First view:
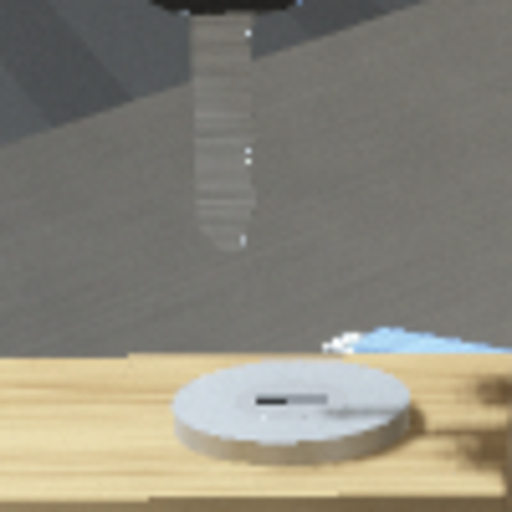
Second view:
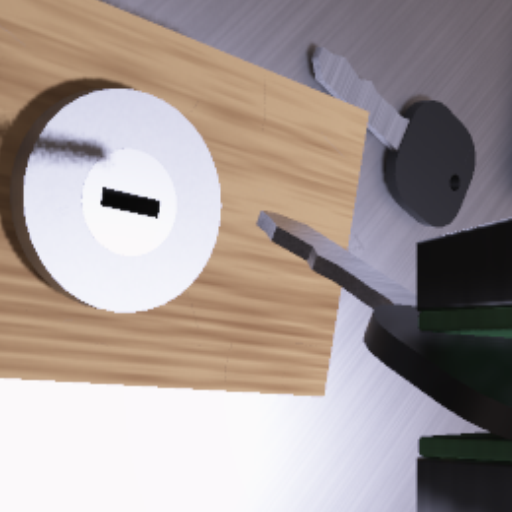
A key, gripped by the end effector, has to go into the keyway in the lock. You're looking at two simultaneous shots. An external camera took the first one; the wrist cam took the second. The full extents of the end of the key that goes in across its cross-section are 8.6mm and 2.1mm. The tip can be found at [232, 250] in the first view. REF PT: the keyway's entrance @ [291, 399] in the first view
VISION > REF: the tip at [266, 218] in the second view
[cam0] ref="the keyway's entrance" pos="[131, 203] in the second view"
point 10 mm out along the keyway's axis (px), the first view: [287, 326]
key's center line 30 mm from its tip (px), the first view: [225, 12]
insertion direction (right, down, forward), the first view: [-0.01, 0.92, 0.39]
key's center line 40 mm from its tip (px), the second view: [478, 359]
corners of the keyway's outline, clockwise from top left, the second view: [102, 186], [160, 200], [158, 218], [99, 205]
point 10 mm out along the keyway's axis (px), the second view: [175, 207]
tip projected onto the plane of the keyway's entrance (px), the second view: [171, 209]
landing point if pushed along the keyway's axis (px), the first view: [240, 401]
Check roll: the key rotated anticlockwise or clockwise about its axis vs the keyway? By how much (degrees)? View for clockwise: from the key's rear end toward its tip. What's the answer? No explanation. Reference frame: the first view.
anticlockwise, 3°
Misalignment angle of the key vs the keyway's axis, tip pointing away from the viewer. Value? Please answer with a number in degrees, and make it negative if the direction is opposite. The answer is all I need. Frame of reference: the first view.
-19
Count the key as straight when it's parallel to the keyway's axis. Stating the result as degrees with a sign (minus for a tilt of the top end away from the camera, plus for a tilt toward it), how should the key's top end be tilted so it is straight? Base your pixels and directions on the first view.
+19°
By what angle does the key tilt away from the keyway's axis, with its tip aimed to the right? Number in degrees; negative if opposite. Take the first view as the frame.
-1
